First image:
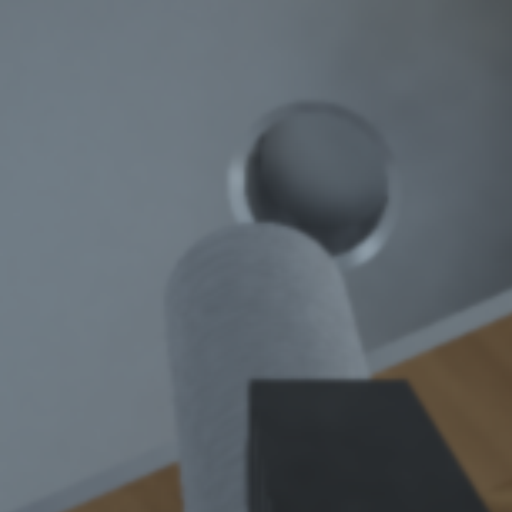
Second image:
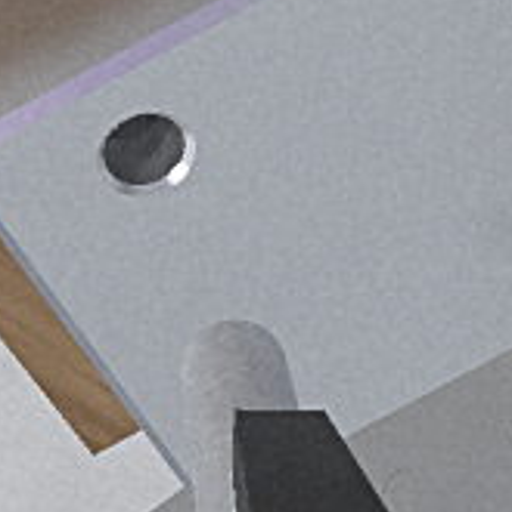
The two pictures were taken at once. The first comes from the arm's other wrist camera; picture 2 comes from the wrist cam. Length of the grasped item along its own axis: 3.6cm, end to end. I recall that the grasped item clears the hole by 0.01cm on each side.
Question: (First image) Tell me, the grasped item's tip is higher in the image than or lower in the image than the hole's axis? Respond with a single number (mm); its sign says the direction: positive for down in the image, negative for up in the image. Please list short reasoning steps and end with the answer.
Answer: Leading end at (255, 306), hole at (314, 187)
Gap along the axis ≈ 31.5 mm
Pushed straight in, it lands at (314, 186)
Its miss has a component of 0.7 px up in the image
Scale that way ≈ 16.19 px/mm
Offset = 0.7 / 16.19 = 0.0 mm
Answer: 0.0

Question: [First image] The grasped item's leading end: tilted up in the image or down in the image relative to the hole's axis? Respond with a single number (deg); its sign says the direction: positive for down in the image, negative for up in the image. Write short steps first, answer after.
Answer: Leading end at (255, 306)
10 mm back along its center line: (277, 423)
If it were straight, that would be at (227, 361)
The difference has a component of 63.6 px down in the image
At about 23.51 px/mm, that's 63.6 / 23.51 = 2.7 mm
Its rear end leans asin(2.7 / 10) = 16° that way, so its leading end points up in the image
Answer: -16

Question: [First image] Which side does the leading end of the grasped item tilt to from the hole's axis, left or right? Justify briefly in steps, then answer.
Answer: Leading end at (255, 306)
10 mm back along its center line: (277, 423)
If it were straight, that would be at (227, 361)
The difference has a component of 47.7 px right
At about 23.03 px/mm, that's 47.7 / 23.03 = 2.1 mm
Its rear end leans asin(2.1 / 10) = 12° that way, so its leading end points left
Answer: left
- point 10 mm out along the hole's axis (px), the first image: (298, 219)
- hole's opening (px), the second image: (146, 154)
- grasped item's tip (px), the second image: (234, 368)
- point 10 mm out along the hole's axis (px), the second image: (170, 212)
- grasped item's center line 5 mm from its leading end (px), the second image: (240, 400)
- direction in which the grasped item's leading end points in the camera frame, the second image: [0.00, -0.19, 0.98]
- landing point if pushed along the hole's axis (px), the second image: (146, 155)

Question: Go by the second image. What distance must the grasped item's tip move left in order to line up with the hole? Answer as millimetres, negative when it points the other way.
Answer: -0.1
